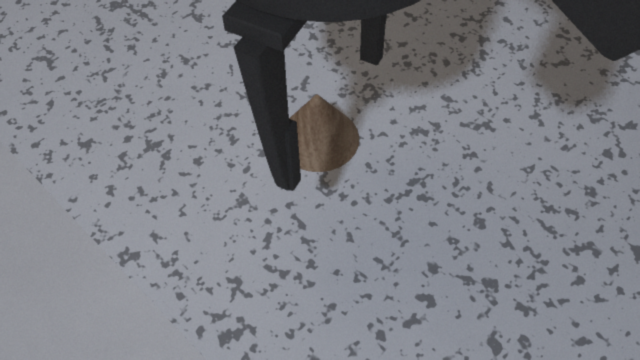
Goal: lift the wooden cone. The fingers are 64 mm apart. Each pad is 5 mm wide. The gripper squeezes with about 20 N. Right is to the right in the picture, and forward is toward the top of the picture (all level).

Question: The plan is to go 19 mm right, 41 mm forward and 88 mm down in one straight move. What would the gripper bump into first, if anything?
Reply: The table
